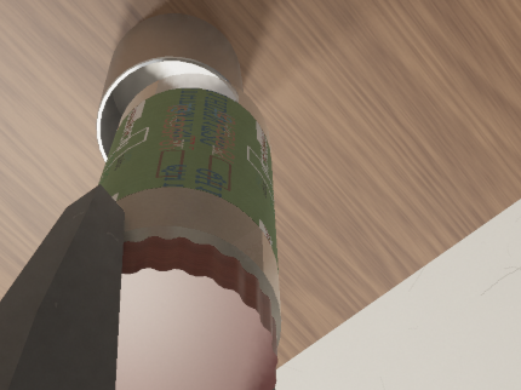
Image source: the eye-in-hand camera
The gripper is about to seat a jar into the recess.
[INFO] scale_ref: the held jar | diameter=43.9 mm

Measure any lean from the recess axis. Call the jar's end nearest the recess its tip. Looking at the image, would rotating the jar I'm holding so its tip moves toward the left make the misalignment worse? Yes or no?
No

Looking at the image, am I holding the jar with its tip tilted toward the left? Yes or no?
No

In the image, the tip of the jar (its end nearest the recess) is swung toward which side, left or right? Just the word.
right

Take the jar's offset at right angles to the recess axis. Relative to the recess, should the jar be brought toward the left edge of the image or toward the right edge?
It should be brought toward the left edge.

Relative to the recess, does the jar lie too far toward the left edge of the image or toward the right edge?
It lies too far toward the right edge.

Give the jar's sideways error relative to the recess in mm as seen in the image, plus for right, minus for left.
+6.4 mm

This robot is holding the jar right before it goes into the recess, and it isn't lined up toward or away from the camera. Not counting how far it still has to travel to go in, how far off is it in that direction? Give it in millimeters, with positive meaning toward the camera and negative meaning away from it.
+5.4 mm

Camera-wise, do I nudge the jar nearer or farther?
farther
